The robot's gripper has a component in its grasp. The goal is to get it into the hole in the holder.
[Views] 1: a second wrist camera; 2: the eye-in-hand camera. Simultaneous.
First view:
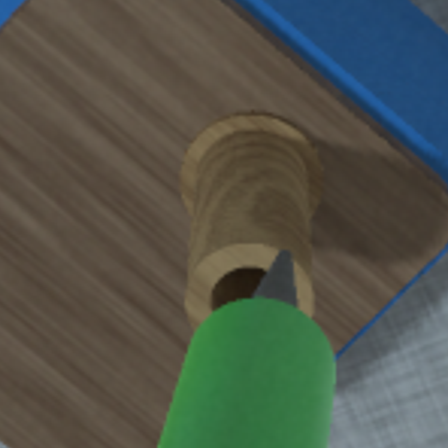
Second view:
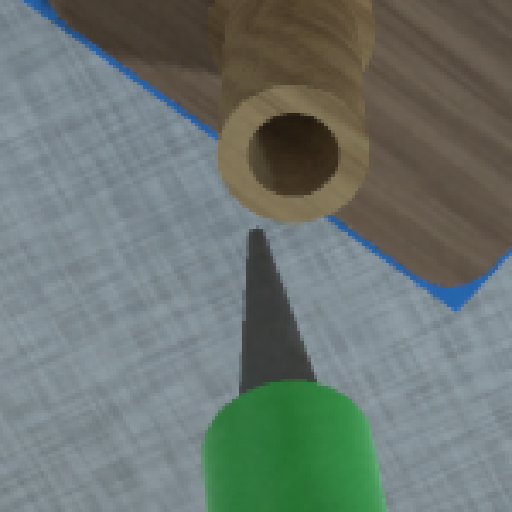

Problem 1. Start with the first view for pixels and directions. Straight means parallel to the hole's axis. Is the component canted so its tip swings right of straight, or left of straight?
Right
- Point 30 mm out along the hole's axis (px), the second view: (295, 301)
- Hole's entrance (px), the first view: (249, 302)
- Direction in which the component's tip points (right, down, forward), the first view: [0.11, -0.13, 0.98]
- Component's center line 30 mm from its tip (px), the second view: (284, 427)
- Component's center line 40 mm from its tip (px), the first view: (254, 399)
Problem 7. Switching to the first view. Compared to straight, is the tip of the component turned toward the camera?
No
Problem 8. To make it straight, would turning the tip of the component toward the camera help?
Yes
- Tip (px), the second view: (256, 234)
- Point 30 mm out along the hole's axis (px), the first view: (247, 444)
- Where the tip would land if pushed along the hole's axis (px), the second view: (256, 222)
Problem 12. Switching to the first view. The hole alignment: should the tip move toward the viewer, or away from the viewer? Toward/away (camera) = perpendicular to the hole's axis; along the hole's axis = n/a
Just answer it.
Away
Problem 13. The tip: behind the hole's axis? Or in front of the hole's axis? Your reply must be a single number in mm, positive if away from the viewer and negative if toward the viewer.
-7.4
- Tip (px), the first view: (284, 256)
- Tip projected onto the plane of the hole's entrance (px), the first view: (284, 245)
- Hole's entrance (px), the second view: (293, 155)
